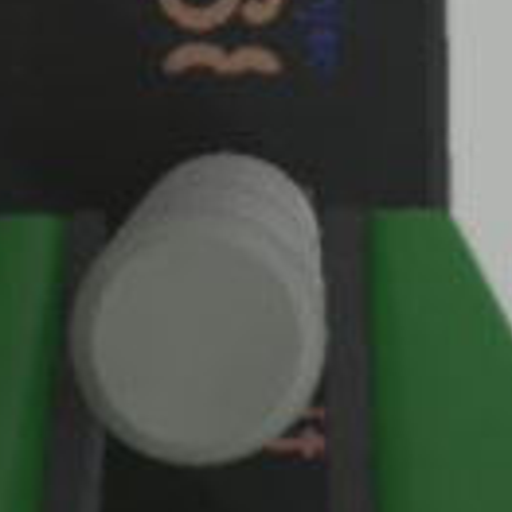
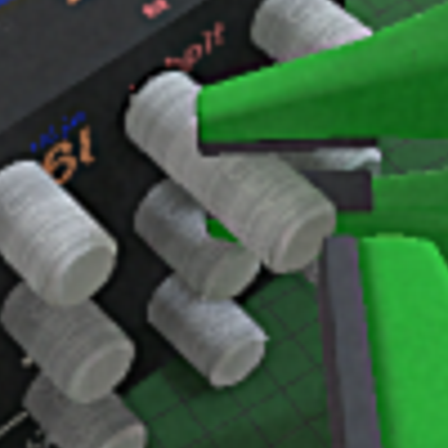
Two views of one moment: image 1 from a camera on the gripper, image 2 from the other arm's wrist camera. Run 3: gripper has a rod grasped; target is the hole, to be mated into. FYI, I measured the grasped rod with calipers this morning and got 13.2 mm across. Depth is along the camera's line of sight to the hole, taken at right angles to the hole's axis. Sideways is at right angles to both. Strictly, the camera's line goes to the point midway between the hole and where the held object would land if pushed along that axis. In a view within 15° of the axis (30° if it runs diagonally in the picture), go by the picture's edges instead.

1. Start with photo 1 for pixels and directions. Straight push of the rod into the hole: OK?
Yes. It's lined up and straight, so slide it straight in.
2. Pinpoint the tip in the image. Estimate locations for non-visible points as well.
(226, 244)
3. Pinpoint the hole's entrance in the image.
(226, 244)
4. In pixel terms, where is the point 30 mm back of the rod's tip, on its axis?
(203, 319)
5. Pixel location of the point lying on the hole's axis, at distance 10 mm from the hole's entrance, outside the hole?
(220, 265)
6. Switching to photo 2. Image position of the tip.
(152, 101)
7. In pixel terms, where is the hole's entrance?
(152, 101)
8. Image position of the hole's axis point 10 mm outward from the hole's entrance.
(192, 137)
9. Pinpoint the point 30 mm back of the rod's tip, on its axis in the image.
(280, 216)
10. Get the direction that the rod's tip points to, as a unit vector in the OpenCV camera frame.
[-0.63, -0.52, 0.58]
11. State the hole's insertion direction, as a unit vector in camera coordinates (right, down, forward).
[-0.63, -0.52, 0.58]
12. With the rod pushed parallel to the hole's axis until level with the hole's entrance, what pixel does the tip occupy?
(151, 101)
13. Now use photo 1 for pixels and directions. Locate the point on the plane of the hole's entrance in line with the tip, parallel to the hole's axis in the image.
(226, 243)
